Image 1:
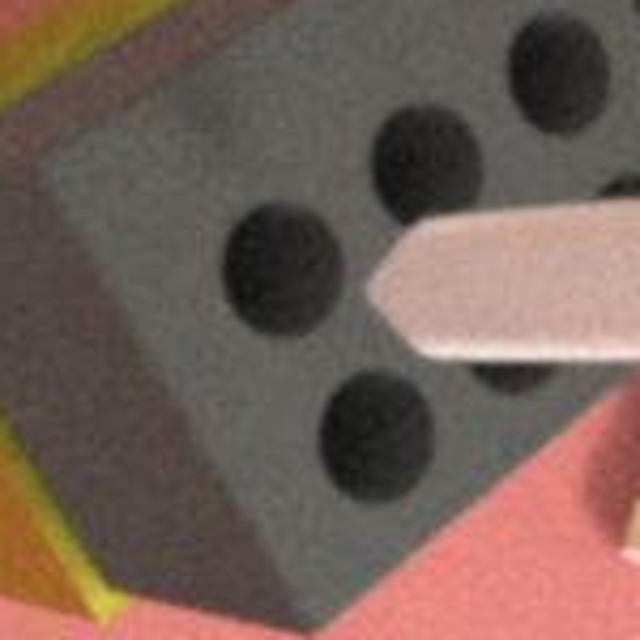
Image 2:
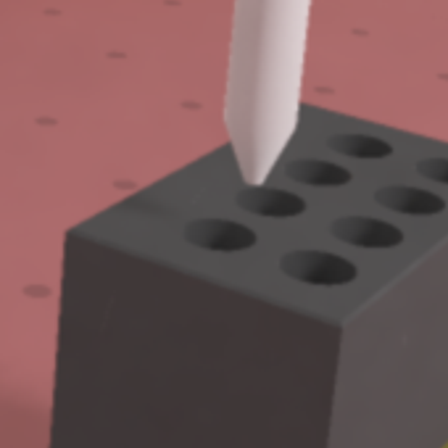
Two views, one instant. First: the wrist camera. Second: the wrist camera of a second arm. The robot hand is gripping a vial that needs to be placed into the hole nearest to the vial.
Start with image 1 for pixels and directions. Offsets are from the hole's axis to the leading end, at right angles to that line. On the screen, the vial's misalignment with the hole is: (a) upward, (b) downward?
(b) downward
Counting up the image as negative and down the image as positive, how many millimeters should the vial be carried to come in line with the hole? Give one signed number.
-2 mm
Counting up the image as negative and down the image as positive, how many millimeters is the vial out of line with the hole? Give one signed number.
+2 mm
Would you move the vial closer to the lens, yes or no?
Yes
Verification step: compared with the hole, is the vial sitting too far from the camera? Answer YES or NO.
YES
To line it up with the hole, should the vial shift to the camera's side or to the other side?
the camera's side
